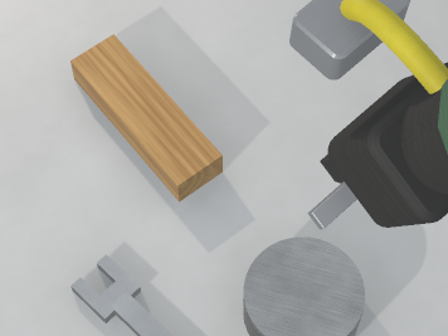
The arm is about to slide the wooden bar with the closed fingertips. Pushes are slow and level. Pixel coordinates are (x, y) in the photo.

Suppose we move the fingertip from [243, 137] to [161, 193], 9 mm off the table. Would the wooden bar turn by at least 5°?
Yes.
